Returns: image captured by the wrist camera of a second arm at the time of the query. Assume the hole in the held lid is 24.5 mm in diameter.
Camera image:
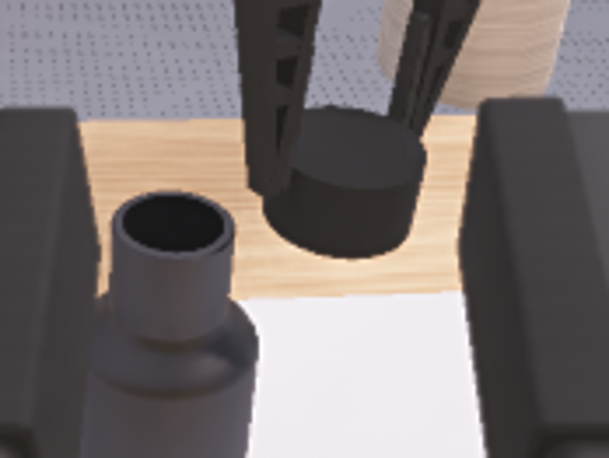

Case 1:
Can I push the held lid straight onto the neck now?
No. Shift the held lid 29.7 mm left and 7.1 mm to the near side. Then slide it straight on.
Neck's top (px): x=173, y=222
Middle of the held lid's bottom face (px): x=336, y=215
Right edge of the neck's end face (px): x=233, y=229
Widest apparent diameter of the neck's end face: 120 px
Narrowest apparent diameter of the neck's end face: 67 px
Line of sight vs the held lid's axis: 56.1°
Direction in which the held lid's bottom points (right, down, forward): [-0.09, 0.81, 0.58]
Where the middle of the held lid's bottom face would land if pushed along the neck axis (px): x=335, y=218
